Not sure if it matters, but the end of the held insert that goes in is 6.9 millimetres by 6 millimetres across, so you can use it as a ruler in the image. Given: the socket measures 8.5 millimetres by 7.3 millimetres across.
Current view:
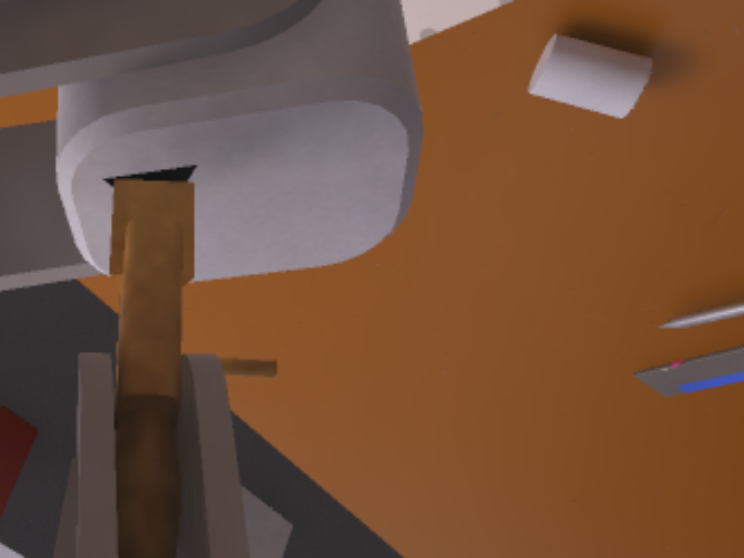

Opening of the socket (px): (153,190)
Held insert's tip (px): (152,195)
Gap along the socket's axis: 2.8 mm
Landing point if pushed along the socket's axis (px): (151,171)
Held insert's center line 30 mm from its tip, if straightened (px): (161,512)
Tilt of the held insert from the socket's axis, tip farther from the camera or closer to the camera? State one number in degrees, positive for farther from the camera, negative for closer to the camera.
0
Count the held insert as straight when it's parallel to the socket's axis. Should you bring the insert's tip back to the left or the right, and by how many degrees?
The left, 3°
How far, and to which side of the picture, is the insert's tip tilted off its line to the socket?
3° to the right
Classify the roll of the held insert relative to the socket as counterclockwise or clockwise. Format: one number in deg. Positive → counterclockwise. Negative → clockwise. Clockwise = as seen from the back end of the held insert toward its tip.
-13
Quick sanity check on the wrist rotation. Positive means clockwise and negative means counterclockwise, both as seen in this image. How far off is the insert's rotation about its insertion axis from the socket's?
13°
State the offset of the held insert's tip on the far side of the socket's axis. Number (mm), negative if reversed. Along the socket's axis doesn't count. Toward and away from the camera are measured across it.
-2.5
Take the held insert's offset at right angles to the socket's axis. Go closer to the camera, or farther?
Farther.
